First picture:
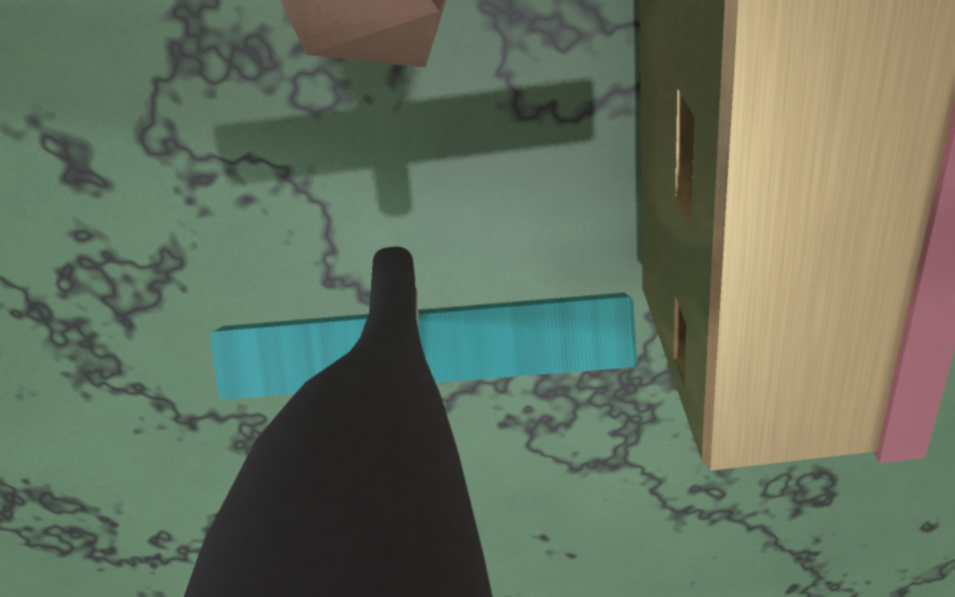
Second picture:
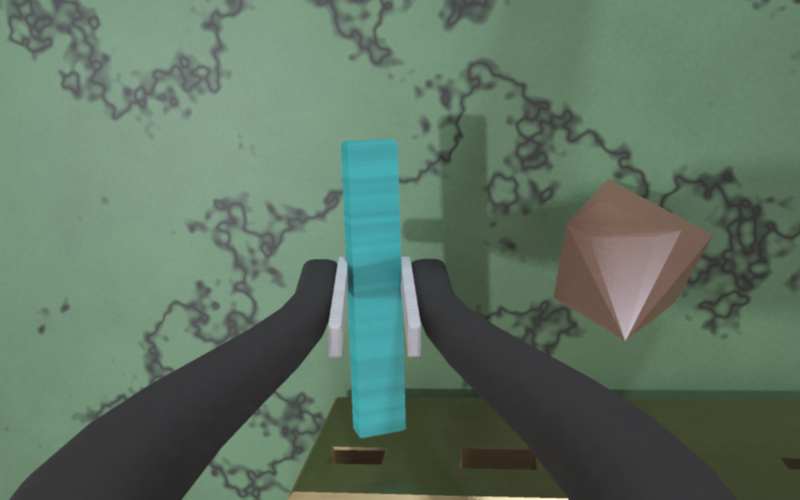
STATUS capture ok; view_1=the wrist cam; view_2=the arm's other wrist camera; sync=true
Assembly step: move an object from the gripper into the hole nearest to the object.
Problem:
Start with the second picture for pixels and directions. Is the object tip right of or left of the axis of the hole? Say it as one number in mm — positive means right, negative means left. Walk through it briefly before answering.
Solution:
Tip at (379, 430), hole at (357, 455)
Gap along the axis ≈ 7.1 mm
Pushed straight in, it lands at (381, 462)
Its miss has a component of 24.1 px right
Scale that way ≈ 4.8 px/mm
Offset = 24.1 / 4.8 = 5.0 mm
Final answer: +5.0
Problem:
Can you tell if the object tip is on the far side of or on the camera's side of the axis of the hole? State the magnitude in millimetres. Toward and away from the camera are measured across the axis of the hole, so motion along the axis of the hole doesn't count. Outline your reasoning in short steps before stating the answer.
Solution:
The second picture: tip at (379, 430), hole at (357, 455)
The first picture: tip at (633, 328), hole at (679, 342)
Let g be the gap along the axis, d the offset away from the second picture's camera, and s the offset to the right in the second picture
s ≈ 5.0 mm
In the second picture it looks 4.4 mm out along the axis: 0.87 g + 0.5 d - 0.01 s = 4.4
In the first picture it looks -2.7 mm across the axis (down is positive): -0.48 d - 0.88 s = -2.7
Solving: g = 7.2 mm, d = -3.5 mm
Final answer: camera's side, 3.5 mm
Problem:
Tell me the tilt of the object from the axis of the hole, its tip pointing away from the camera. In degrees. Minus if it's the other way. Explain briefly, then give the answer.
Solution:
Tip at (379, 430)
50 mm back along its center line: (370, 187)
If it were straight, that would be at (363, 188)
The difference has a component of 1.3 px away from the camera
At about 0.85 px/mm, that's 1.3 / 0.85 = 1.5 mm
Its rear end leans asin(1.5 / 50) = 2° that way, so its tip points towards the camera
Final answer: -2
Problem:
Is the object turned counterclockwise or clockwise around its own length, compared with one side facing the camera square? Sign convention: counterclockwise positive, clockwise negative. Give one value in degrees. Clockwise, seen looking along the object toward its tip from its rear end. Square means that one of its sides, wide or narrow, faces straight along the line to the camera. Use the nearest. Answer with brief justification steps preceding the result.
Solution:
Across its tip, its midline runs from (359, 434) to (399, 427)
Square to the camera, that would run from (358, 431) to (400, 429)
So it's rolled about 18° counterclockwise
Final answer: +18
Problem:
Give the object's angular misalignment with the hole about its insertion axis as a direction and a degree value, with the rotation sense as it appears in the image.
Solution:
anticlockwise 28 deg
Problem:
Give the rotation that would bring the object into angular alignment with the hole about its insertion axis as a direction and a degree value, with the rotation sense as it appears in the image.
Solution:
clockwise 28 deg
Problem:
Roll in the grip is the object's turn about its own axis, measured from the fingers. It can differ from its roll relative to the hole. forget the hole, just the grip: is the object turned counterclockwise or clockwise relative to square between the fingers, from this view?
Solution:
counterclockwise
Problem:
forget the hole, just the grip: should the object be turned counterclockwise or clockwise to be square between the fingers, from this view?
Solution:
clockwise
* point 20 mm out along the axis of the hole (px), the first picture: (542, 359)
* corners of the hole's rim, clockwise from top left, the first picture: (675, 300), (685, 325), (683, 384), (674, 358)
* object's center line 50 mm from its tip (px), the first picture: (279, 357)
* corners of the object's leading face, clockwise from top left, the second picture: (356, 431), (396, 423), (402, 430), (362, 438)
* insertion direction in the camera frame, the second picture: [0.05, 0.97, 0.24]
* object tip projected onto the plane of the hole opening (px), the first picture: (684, 322)
